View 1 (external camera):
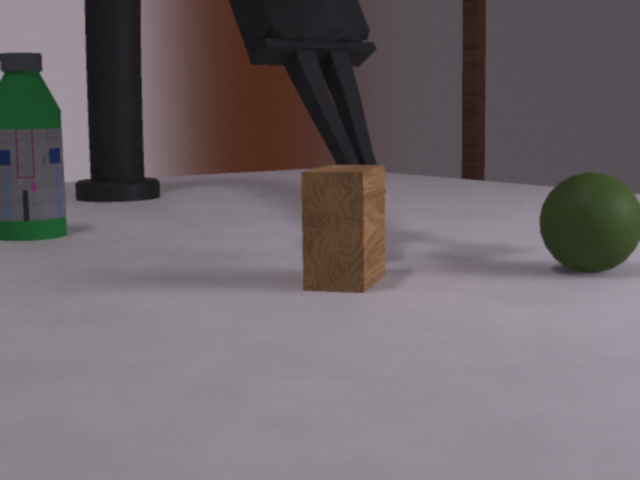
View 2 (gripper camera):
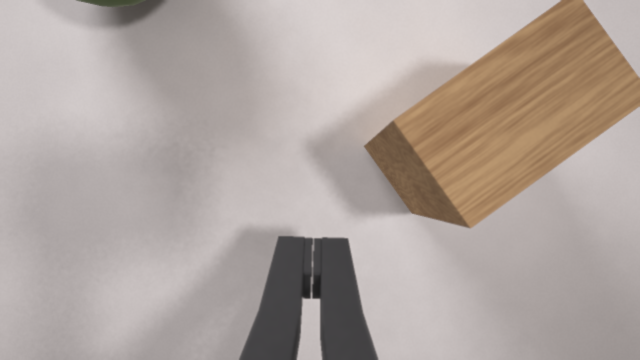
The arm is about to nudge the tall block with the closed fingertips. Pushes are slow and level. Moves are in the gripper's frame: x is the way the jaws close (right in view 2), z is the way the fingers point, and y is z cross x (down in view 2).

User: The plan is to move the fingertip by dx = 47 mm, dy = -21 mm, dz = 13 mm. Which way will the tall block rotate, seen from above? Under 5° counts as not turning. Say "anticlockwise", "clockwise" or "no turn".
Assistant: anticlockwise

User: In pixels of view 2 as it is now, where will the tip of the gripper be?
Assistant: (475, 171)

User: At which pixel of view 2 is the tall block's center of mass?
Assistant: (475, 127)

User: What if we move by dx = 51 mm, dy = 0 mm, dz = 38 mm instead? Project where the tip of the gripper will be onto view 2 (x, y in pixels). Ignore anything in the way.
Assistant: (451, 188)

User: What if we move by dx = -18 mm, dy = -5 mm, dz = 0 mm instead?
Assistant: (249, 233)

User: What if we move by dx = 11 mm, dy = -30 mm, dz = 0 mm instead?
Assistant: (358, 160)

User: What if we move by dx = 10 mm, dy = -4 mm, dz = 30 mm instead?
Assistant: (342, 188)

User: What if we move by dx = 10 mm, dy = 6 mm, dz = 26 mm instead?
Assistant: (343, 217)
